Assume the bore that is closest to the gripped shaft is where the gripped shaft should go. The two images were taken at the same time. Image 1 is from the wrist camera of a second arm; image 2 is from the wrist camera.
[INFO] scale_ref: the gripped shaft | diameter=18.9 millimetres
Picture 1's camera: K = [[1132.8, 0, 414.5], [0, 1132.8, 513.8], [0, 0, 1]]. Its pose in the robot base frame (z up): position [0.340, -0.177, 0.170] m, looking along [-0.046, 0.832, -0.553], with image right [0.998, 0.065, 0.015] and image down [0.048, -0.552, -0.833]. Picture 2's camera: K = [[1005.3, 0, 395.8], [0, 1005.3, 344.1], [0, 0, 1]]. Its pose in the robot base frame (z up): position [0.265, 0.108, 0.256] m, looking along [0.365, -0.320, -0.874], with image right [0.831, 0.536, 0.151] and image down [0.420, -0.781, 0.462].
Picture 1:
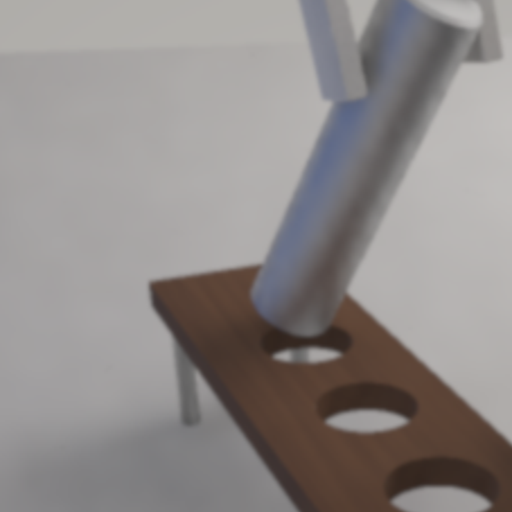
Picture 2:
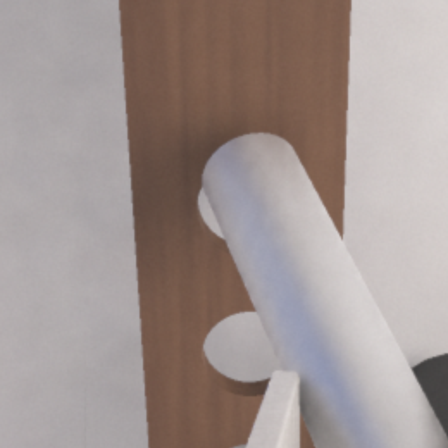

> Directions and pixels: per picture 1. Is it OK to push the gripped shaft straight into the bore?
Not yet. Swing the gripped shaft's back end 22.6° to the left and 15.5° further from the camera, pivoting on its tip. Shift the gripped shaft 0.0032 m to the right and 0.0088 m nearer to the camera. Then slide it straight in.
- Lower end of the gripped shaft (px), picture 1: [290, 308]
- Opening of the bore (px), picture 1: [306, 341]
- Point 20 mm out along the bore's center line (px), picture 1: [302, 254]
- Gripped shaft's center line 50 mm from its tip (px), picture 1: [379, 118]
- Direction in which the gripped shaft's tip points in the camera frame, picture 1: [-0.42, 0.62, 0.66]
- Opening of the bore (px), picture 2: [249, 209]
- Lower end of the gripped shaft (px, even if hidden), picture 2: [249, 170]
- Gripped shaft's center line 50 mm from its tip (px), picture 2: [342, 362]
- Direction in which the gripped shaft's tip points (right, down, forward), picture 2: [-0.39, -0.73, 0.57]
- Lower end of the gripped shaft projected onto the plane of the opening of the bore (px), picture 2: [248, 164]
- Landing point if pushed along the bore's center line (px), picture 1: [291, 325]
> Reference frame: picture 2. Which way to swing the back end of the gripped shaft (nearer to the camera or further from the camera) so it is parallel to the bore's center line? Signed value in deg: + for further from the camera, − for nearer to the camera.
-23.0
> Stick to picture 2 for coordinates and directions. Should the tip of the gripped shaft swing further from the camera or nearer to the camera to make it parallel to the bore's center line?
Further
